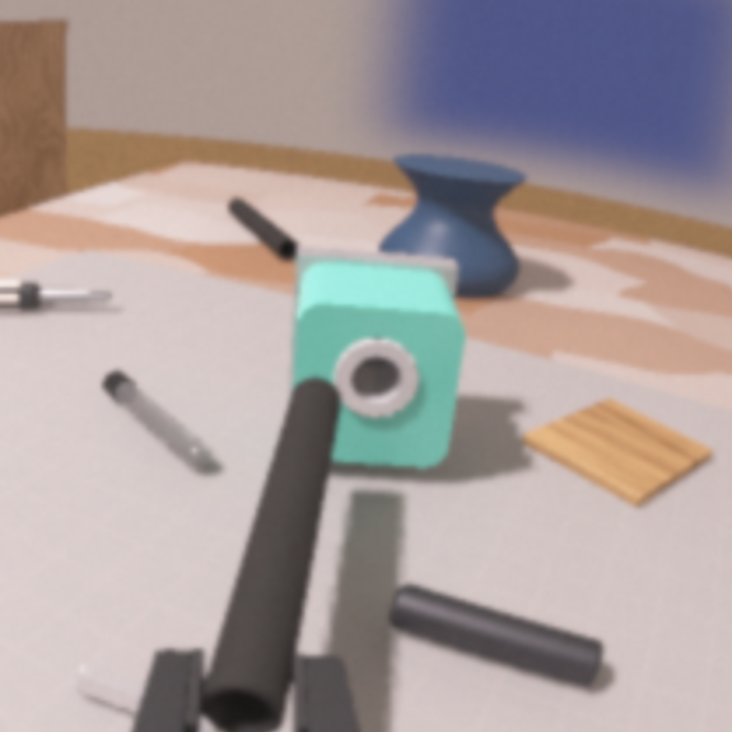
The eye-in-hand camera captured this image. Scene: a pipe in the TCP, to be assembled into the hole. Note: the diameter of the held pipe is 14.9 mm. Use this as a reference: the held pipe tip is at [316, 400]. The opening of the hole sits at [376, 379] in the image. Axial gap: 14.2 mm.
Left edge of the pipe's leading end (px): [290, 400]
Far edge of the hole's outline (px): [376, 402]
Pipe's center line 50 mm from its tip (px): [293, 497]
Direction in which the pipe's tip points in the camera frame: [0.12, -0.47, 0.87]
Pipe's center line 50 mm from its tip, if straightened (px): [312, 495]
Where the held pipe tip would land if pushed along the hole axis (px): [317, 379]

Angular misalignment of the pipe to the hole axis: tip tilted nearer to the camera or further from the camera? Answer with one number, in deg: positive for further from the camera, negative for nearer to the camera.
-1

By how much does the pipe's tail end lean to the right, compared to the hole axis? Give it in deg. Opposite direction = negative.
-5

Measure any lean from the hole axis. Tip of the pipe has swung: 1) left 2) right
2

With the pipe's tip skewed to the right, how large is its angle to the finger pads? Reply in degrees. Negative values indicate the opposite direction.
9
